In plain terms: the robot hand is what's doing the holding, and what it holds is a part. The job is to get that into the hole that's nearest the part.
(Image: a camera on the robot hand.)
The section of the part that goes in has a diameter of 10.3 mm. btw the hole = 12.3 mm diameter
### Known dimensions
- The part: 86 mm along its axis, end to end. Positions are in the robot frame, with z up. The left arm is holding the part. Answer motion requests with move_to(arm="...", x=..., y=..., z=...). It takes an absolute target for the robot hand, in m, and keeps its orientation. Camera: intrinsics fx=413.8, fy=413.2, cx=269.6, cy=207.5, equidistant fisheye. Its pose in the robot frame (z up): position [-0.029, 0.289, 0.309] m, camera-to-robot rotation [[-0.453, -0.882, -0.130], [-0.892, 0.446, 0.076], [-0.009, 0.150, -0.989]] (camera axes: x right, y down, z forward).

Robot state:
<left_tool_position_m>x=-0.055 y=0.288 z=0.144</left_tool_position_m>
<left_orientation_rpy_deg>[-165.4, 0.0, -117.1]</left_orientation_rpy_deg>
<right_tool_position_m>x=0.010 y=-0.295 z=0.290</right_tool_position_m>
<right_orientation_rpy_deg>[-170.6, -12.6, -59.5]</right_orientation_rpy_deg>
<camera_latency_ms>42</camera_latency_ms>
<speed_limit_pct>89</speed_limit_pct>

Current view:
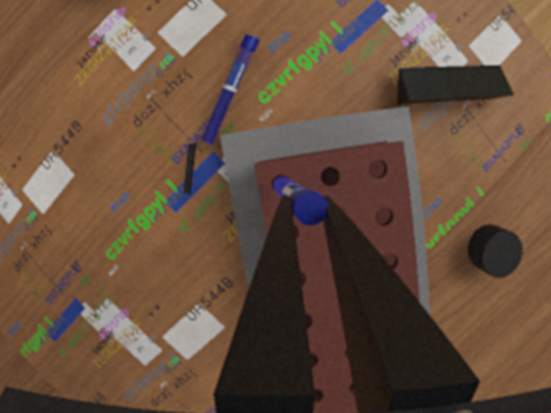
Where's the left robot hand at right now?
x=-0.055 y=0.288 z=0.144
